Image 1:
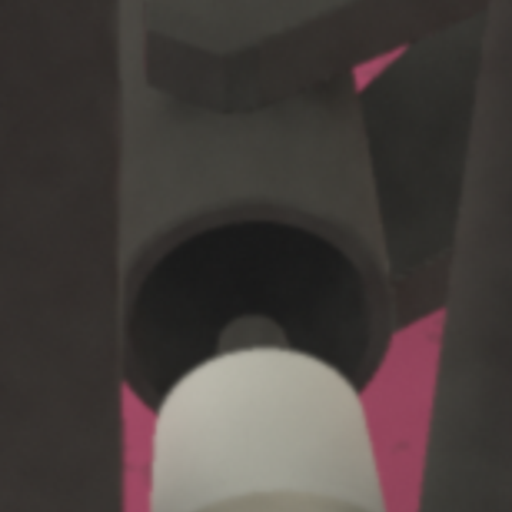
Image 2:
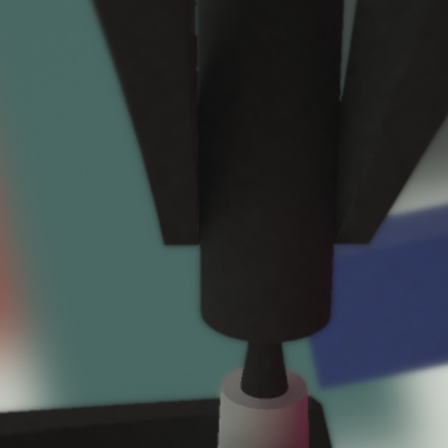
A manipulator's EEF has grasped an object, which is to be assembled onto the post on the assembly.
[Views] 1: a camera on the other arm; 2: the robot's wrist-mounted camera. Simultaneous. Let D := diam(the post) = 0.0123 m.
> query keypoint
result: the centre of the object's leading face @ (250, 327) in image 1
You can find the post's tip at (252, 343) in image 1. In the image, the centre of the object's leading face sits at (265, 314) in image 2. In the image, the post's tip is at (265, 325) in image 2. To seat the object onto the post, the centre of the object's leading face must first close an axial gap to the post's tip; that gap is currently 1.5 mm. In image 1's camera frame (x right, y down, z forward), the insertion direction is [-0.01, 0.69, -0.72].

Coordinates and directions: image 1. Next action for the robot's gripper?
It's lined up and straight, so push it straight on.
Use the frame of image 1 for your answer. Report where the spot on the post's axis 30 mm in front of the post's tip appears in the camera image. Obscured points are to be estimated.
(230, 82)
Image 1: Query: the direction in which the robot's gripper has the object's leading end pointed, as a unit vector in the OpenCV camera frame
[-0.01, 0.69, -0.72]
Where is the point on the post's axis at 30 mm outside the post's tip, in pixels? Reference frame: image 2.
(268, 86)
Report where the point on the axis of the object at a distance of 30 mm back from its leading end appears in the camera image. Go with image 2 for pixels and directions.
(269, 72)
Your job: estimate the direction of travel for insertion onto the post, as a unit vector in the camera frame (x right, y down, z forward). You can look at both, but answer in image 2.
[0.01, 0.95, 0.32]
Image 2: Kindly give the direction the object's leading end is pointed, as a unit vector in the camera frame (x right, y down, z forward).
[0.01, 0.95, 0.32]
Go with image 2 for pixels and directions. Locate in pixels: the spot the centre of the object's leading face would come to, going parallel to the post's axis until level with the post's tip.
(265, 325)
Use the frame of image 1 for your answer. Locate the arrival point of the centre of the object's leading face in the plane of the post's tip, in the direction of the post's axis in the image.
(252, 343)
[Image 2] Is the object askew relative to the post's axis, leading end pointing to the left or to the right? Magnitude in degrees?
0 degrees
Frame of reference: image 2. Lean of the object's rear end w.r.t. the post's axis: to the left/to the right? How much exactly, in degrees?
0 degrees
